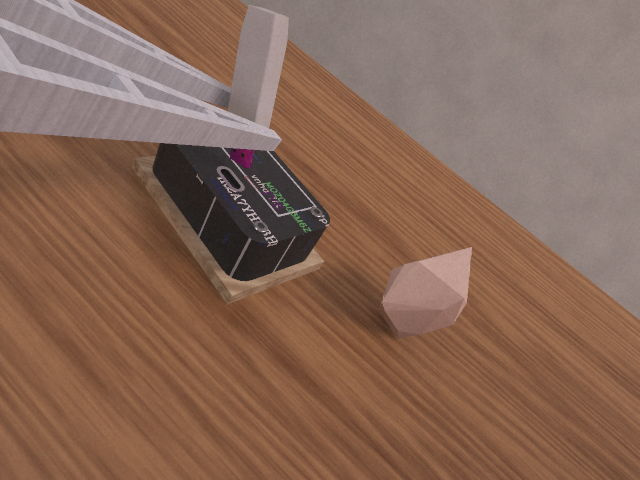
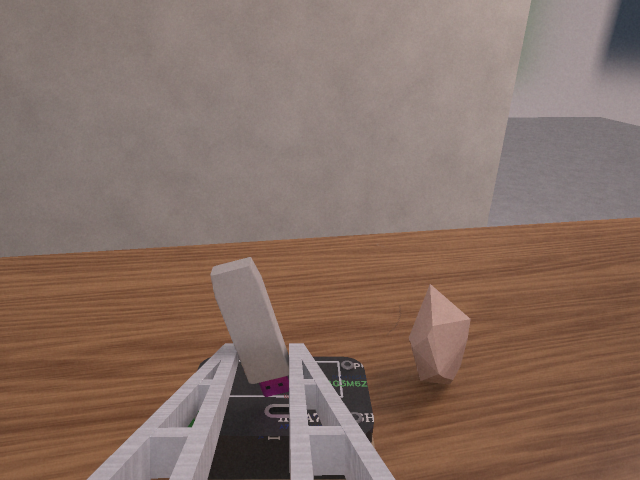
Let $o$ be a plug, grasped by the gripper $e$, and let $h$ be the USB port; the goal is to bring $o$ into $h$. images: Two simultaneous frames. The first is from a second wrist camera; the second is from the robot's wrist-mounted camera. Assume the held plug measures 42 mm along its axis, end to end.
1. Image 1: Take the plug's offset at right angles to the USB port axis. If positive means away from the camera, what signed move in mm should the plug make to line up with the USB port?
-3.6 mm

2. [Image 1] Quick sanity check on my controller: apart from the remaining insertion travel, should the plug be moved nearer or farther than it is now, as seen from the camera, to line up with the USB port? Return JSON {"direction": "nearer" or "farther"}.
{"direction": "nearer"}

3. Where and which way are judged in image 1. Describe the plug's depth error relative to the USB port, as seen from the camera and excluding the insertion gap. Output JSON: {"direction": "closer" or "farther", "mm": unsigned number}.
{"direction": "farther", "mm": 3.6}

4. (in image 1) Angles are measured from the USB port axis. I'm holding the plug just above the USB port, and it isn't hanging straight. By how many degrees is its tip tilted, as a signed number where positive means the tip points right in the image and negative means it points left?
11.9°

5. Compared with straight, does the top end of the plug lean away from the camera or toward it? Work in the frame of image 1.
away

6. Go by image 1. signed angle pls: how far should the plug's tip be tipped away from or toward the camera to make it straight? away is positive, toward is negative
+11.9°

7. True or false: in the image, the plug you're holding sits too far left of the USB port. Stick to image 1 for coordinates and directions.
False
